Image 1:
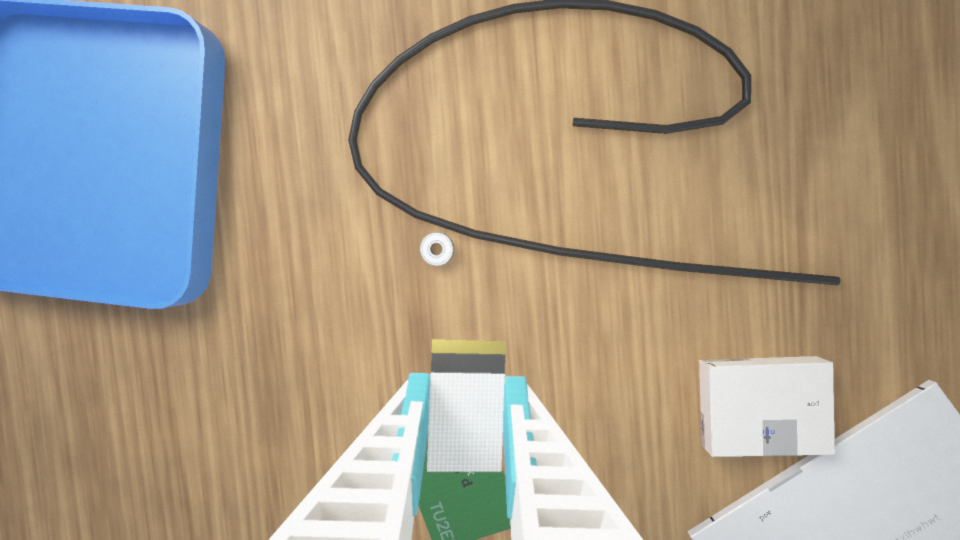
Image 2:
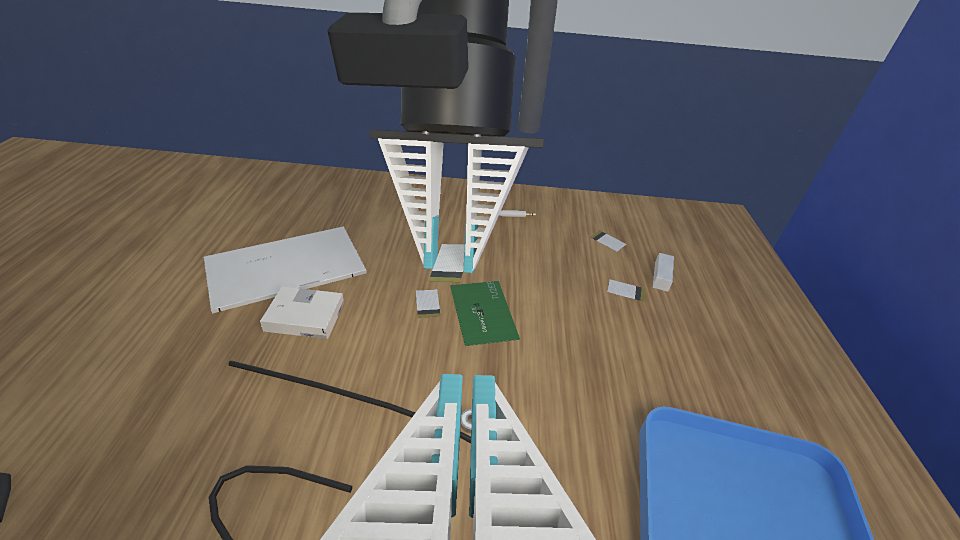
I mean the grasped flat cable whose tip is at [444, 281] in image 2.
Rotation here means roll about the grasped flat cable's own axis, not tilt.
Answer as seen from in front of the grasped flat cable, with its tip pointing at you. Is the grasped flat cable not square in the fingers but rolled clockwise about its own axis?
No
